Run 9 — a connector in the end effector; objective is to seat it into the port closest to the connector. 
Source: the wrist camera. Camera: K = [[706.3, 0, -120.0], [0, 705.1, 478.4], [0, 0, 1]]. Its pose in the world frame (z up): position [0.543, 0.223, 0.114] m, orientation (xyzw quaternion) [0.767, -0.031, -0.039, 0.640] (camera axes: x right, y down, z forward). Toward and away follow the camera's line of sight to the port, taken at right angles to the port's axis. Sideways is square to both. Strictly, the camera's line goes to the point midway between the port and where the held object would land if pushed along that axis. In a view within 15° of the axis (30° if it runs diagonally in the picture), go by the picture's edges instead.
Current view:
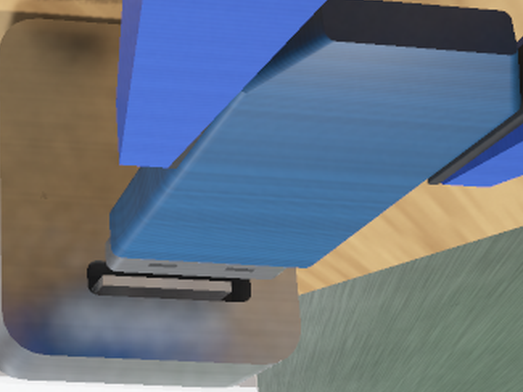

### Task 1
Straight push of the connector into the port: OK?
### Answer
Yes. It's lined up and straight, so slide it straight in.

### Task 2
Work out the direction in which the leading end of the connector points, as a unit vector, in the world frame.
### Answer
[-0.17, -0.98, 0.04]

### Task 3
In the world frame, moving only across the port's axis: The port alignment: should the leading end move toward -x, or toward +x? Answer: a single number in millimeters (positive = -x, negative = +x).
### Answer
-0.1

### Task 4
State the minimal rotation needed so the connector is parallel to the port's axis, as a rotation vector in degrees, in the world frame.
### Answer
[2, 0, 0]

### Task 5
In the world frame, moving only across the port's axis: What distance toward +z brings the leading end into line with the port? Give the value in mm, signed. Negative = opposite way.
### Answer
0.2
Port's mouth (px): [169, 281]
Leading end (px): [190, 259]
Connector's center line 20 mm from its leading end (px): [261, 187]
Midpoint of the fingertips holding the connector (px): [298, 150]
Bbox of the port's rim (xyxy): [87, 260, 250, 302]
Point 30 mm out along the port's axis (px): [270, 184]
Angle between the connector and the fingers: 1 degree
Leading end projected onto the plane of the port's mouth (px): [169, 280]
